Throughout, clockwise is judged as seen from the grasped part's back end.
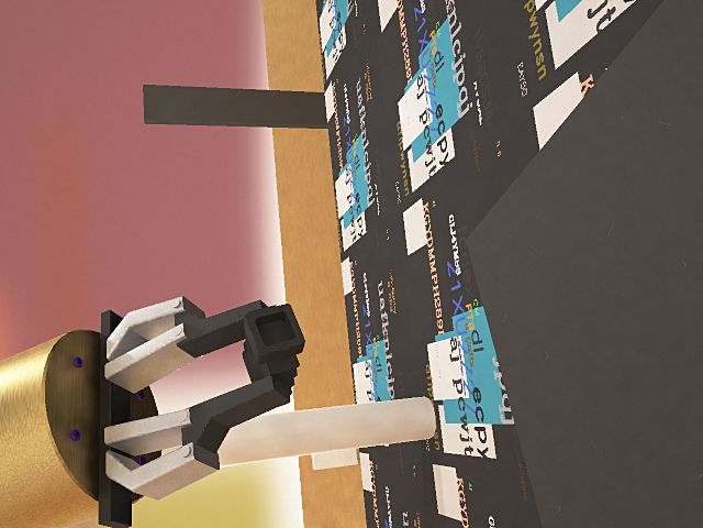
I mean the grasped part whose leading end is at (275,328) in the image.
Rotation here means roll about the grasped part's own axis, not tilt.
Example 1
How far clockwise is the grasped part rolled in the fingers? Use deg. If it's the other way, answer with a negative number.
11.4

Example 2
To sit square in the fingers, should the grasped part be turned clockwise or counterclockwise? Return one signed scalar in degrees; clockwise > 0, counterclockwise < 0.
-11.4
